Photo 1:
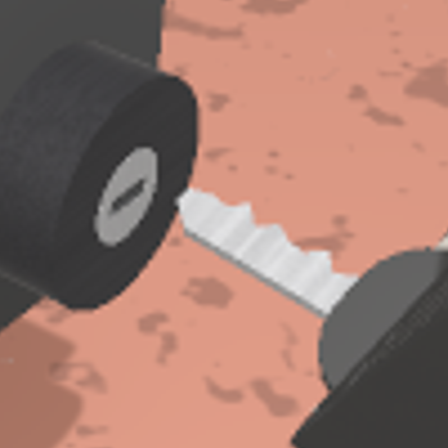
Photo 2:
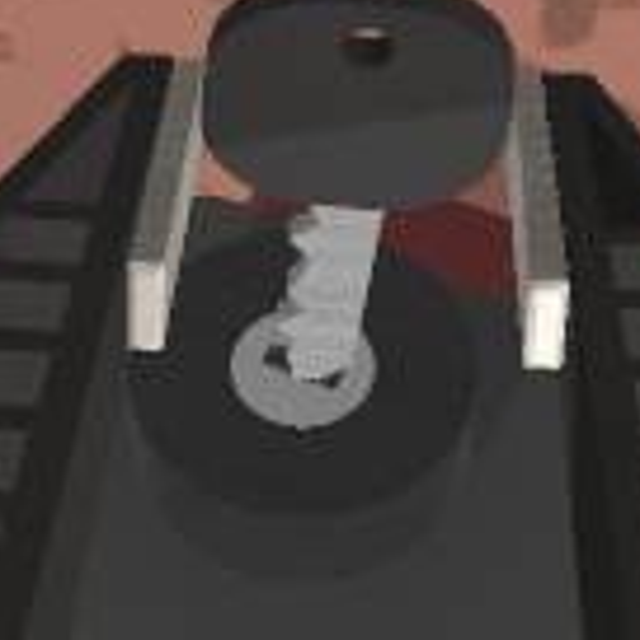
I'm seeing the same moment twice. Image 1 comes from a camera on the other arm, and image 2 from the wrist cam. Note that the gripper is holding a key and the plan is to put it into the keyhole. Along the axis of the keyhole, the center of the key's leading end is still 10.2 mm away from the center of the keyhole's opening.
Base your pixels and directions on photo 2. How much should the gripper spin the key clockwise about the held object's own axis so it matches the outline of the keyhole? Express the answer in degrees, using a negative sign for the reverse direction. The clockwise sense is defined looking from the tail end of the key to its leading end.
+22.0
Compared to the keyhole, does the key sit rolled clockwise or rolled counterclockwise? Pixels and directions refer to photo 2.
counterclockwise
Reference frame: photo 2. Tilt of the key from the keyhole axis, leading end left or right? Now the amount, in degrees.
left, 5.7 degrees
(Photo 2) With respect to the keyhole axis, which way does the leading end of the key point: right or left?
left
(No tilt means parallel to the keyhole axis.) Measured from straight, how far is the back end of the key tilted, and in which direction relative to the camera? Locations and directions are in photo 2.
2.2°, away from the camera
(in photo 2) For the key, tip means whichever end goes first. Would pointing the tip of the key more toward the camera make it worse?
Yes
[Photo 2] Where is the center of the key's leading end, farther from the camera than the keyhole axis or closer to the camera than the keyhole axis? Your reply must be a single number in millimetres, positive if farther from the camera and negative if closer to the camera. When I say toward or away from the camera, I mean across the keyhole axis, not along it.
-6.7
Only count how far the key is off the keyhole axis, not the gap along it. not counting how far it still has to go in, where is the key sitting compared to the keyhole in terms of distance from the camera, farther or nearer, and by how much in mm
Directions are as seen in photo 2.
nearer, 6.7 mm
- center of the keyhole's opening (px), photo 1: (127, 196)
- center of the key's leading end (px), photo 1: (183, 199)
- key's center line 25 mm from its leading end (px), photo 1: (351, 299)
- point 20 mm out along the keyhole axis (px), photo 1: (260, 256)
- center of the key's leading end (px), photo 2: (307, 368)
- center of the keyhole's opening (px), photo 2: (302, 366)
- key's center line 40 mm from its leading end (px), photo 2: (363, 59)
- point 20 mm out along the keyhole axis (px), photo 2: (303, 240)
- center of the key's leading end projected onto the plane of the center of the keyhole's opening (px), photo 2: (307, 428)
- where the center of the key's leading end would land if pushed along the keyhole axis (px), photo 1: (115, 169)
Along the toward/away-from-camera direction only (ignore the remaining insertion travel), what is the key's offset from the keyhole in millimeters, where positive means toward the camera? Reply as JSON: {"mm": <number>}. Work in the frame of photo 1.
{"mm": 6.3}
